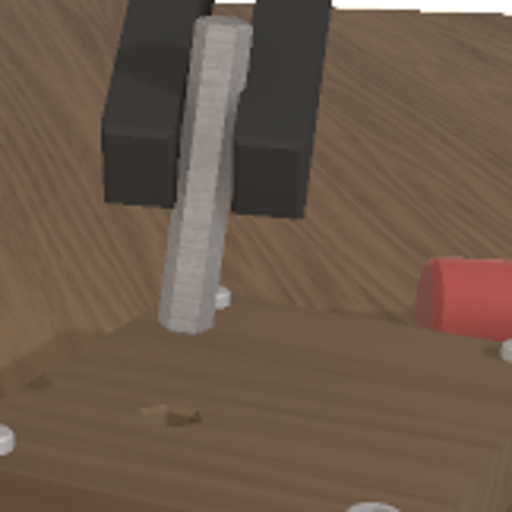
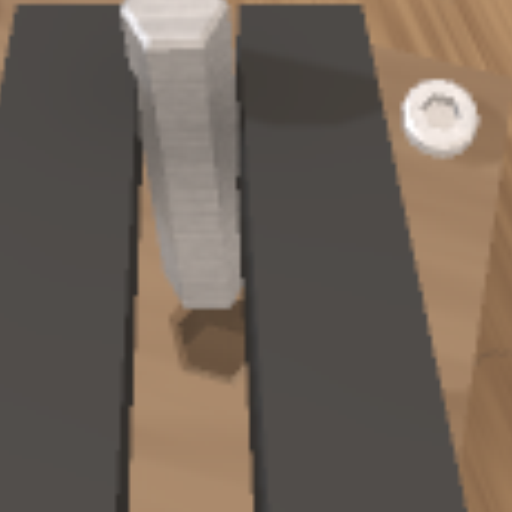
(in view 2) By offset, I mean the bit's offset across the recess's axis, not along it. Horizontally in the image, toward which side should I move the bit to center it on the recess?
The right.

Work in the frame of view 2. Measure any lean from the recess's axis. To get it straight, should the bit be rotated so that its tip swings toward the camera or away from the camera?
Away from the camera

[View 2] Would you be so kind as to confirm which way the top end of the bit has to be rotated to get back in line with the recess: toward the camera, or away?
Toward

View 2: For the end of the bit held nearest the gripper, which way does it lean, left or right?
left

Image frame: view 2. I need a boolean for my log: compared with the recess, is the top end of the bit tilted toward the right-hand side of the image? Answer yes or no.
no

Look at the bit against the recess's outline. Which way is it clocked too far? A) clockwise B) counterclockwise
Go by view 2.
B
